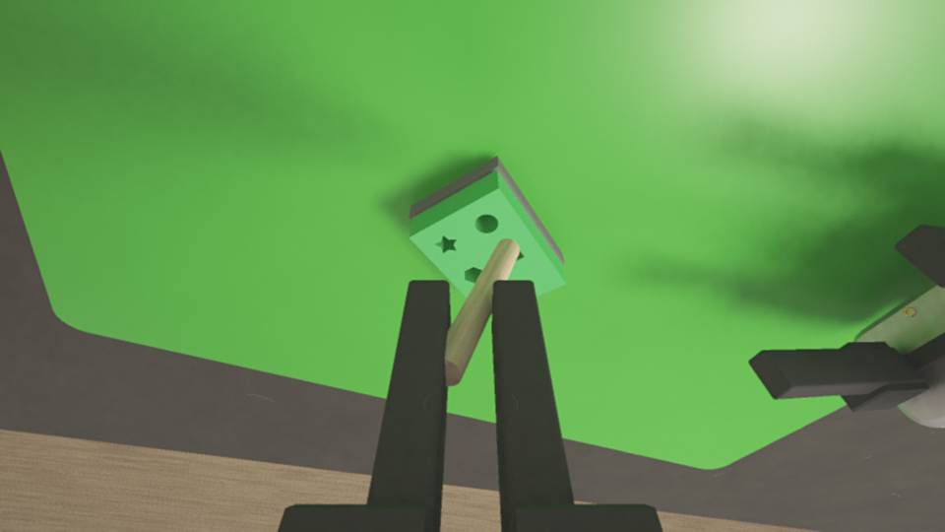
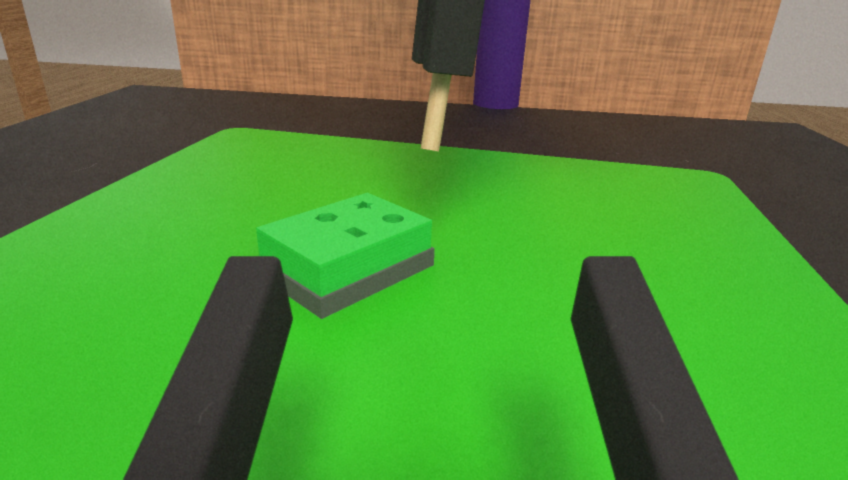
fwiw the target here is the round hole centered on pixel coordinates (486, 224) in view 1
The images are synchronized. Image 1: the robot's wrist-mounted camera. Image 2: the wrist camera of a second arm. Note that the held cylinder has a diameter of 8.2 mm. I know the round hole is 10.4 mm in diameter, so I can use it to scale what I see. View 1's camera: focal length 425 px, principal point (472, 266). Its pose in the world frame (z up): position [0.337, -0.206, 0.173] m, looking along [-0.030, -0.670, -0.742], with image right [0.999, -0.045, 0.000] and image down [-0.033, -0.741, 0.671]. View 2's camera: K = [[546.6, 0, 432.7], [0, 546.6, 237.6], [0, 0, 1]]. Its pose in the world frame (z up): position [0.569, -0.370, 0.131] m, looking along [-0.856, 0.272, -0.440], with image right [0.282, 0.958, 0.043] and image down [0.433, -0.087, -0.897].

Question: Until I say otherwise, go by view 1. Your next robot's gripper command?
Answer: Tilt the held cylinder's rear end 16° right and 14° away from the camera, pivoting on its tip. Move the held cylinder 7.5 mm left and 14.3 mm away from the camera. Then slide it straight in.
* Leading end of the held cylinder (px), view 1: (507, 249)
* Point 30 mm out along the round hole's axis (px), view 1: (488, 271)
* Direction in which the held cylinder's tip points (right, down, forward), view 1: [0.30, -0.48, 0.83]
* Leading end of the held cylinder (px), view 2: (429, 150)
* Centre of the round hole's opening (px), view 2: (393, 218)
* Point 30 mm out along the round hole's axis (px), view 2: (393, 157)
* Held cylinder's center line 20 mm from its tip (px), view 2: (437, 104)
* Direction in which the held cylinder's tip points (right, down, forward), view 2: [-0.16, 0.98, 0.11]
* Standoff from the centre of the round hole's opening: 34.7 mm
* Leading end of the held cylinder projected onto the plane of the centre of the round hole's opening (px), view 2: (426, 221)
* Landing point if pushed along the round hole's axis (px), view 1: (502, 194)
